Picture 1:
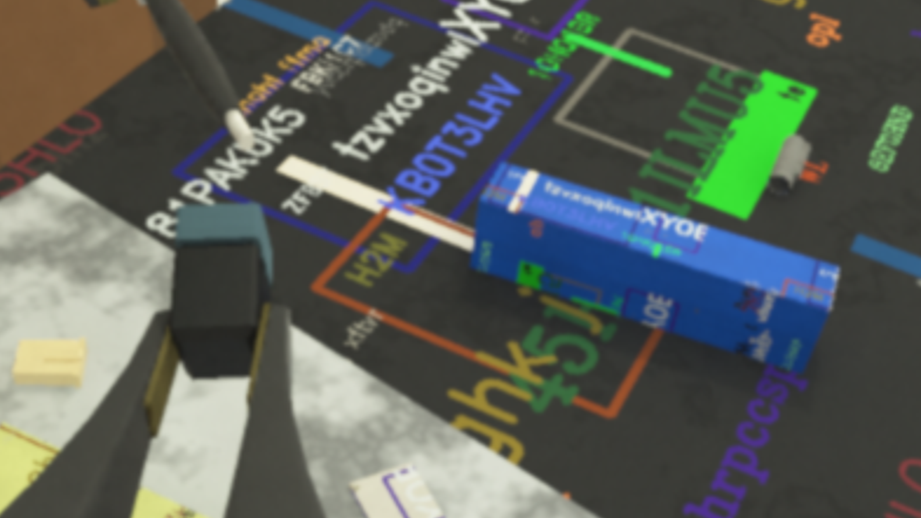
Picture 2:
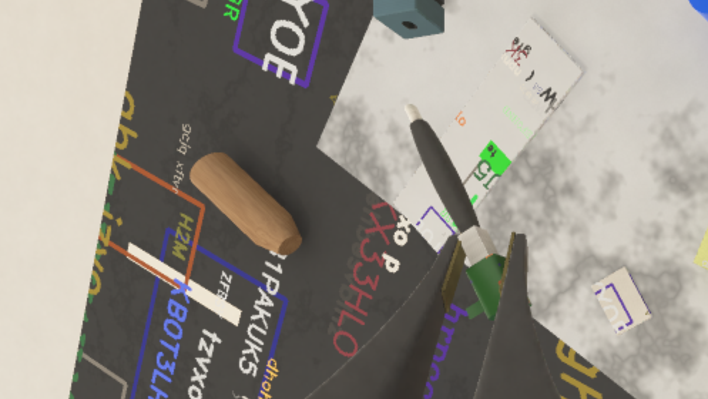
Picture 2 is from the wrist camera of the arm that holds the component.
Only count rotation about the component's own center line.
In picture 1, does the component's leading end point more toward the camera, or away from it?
toward
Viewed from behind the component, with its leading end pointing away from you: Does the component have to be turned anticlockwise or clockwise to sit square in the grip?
clockwise
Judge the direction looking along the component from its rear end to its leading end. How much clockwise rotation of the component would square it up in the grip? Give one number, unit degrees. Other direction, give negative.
+20.9
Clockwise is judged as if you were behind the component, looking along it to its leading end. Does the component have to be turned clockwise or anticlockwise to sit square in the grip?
clockwise
